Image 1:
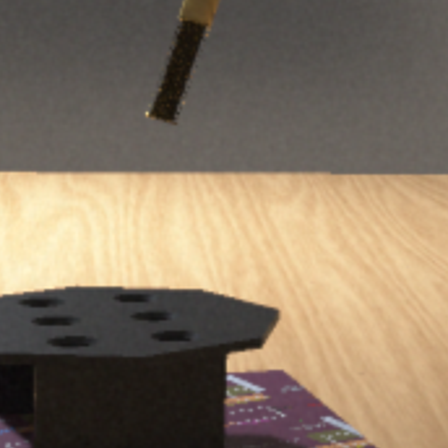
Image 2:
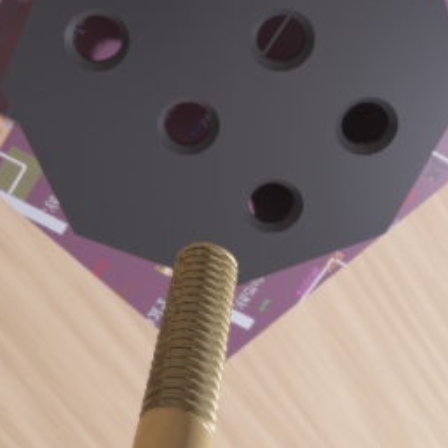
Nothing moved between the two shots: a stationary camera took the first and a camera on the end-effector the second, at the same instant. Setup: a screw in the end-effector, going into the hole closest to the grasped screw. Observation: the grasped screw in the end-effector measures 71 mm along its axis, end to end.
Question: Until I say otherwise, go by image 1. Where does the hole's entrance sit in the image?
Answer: (154, 316)

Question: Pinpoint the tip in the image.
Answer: (161, 120)

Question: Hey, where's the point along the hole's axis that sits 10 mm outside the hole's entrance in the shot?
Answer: (155, 287)

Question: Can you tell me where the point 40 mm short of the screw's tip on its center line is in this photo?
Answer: (198, 11)

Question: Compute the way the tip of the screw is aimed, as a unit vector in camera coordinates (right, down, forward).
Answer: [-0.30, 0.95, -0.14]

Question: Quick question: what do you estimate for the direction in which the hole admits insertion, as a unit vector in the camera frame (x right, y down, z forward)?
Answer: [-0.03, 1.00, -0.01]

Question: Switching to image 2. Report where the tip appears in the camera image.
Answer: (206, 264)

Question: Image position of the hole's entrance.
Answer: (188, 126)

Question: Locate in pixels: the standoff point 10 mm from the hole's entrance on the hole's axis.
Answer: (190, 141)

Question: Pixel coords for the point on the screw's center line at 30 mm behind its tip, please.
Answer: (181, 399)

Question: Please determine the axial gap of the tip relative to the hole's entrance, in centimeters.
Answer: 6.78 cm

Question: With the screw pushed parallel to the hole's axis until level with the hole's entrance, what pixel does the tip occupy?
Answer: (188, 126)

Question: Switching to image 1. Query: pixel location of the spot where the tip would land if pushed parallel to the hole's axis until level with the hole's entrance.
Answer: (154, 316)

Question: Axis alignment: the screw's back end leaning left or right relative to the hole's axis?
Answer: right

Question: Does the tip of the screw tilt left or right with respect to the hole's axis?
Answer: left

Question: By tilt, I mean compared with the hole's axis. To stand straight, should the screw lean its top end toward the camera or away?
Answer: toward

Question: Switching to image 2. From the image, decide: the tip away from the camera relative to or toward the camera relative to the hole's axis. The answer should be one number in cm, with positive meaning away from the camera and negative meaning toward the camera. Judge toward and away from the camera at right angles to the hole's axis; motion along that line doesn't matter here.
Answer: 0.01
